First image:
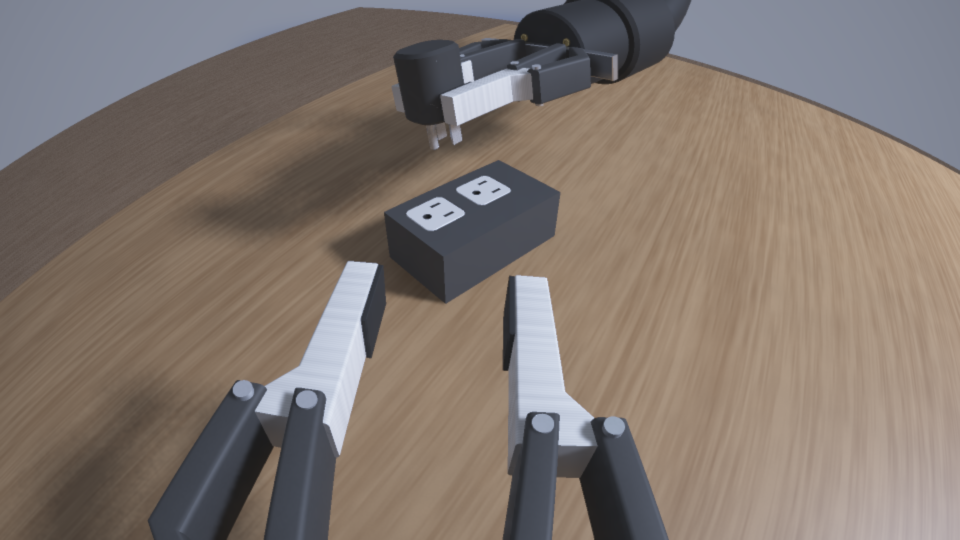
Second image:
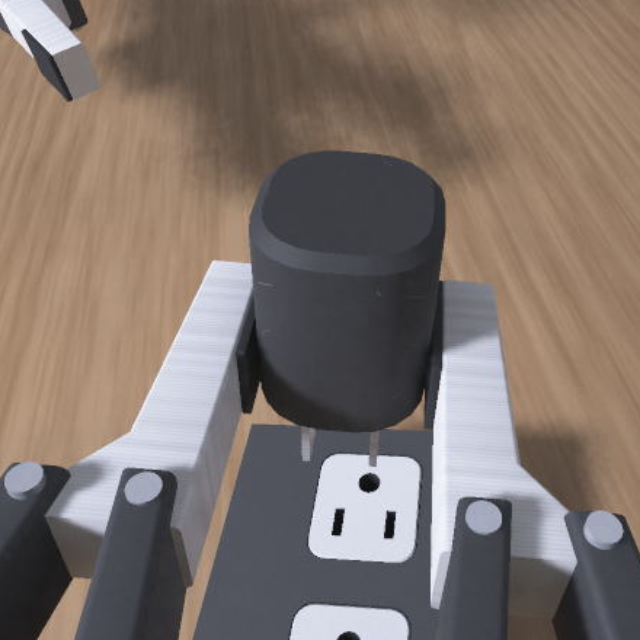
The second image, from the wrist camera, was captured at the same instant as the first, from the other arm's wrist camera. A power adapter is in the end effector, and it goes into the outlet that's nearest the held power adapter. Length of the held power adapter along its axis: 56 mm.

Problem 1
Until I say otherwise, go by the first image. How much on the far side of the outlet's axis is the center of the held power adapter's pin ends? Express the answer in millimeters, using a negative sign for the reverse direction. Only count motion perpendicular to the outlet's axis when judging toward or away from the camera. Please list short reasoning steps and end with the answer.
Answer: The first image: tip at (442, 144), outlet at (435, 212)
The second image: tip at (343, 430), outlet at (366, 503)
Let g be the gap along the axis, d the offset away from the first image's camera, and s the offset to the right in the first image
s ≈ 5.8 mm
In the first image it looks 37.8 mm out along the axis: 0.82 g + 0.57 d - 0.01 s = 37.8
In the second image it looks 14.7 mm out along the axis: 0.49 g - 0.7 d - 0.51 s = 14.7
Solving: g = 42.9 mm, d = 4.8 mm
Answer: 4.8
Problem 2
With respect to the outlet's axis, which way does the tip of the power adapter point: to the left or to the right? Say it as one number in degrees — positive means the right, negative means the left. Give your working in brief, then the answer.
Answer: Tip at (442, 144)
50 mm back along its center line: (426, 57)
If it were straight, that would be at (440, 56)
The difference has a component of 13.5 px to the left
At about 1.99 px/mm, that's 13.5 / 1.99 = 6.8 mm
Its rear end leans asin(6.8 / 50) = 8° that way, so its tip points to the right
Answer: 8
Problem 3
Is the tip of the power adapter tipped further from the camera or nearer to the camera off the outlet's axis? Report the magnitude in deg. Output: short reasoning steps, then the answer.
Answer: If it were straight, the power adapter would be seen about 64° from end-on
It's seen about 66° from end-on
Its rear end leans 66 - 64 = 2° further from the camera, so its tip points nearer to the camera
Answer: 2° nearer
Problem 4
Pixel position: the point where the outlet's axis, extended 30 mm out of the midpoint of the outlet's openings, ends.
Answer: (433, 168)
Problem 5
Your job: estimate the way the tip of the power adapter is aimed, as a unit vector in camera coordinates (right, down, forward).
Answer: [0.13, 0.76, 0.64]
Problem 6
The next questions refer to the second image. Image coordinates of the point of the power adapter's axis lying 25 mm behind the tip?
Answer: (346, 341)
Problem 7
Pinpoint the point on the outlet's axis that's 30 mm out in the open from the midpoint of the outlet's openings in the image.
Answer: (354, 434)
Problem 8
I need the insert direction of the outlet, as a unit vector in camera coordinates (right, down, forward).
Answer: [0.06, 0.72, 0.69]
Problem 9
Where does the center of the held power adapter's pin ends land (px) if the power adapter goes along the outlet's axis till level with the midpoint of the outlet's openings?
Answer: (363, 532)
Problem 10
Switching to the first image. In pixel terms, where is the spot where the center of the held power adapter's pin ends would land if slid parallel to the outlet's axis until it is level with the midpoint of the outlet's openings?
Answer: (444, 207)
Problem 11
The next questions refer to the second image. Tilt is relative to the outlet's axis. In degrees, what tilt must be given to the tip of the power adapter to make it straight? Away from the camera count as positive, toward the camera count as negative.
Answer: +2°
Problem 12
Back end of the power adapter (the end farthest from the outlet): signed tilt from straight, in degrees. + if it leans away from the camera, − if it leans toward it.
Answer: 2°
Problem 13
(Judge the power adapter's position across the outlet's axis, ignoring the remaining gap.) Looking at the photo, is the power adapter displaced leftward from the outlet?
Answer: Yes
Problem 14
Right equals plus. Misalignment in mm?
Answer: -2.0 mm
